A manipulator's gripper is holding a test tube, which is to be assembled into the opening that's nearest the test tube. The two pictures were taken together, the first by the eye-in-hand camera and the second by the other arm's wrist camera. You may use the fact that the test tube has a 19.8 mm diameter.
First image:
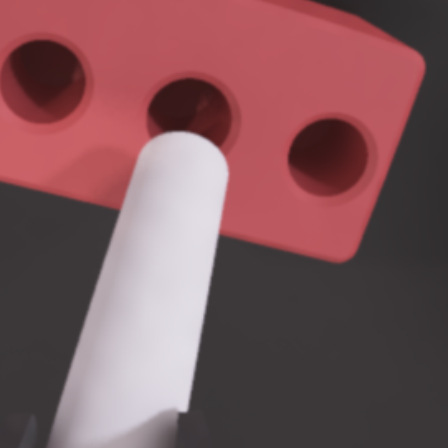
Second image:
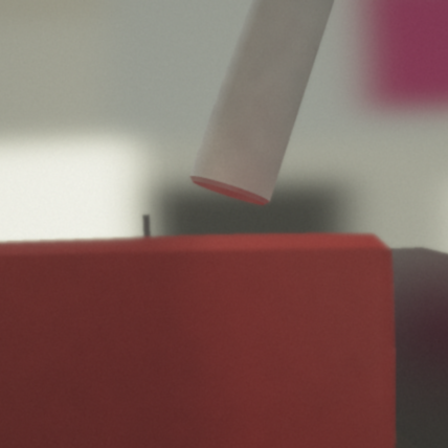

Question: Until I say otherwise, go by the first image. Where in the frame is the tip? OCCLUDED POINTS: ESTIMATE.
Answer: (183, 168)
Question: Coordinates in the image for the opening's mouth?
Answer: (189, 122)
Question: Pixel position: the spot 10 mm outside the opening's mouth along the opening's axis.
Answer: (192, 134)
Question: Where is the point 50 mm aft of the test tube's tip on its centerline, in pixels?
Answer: (141, 334)
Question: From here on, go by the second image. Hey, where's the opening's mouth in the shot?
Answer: (203, 265)
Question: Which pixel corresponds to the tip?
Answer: (228, 193)
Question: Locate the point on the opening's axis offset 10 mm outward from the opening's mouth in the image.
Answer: (202, 222)
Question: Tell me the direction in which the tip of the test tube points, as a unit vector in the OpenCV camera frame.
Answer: [-0.30, 0.95, 0.02]
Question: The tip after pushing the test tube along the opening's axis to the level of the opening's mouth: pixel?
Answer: (229, 264)
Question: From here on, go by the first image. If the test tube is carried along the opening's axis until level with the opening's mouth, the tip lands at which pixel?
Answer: (178, 145)
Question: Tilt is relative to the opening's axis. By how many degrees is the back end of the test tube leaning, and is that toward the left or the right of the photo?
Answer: 14°, toward the left.
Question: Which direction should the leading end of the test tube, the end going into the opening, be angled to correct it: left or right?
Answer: left
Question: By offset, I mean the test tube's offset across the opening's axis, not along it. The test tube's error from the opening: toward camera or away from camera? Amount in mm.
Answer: Away from camera, 5.1 mm.
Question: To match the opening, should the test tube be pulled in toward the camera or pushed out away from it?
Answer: Pulled in
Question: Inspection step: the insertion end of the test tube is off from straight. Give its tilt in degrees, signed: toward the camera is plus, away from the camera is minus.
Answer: 14°
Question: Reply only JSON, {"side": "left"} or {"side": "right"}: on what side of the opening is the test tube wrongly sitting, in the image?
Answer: {"side": "left"}
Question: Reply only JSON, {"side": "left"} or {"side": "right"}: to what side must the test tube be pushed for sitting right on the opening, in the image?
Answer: {"side": "right"}
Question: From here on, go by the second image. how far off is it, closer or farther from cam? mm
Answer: closer, 0.8 mm
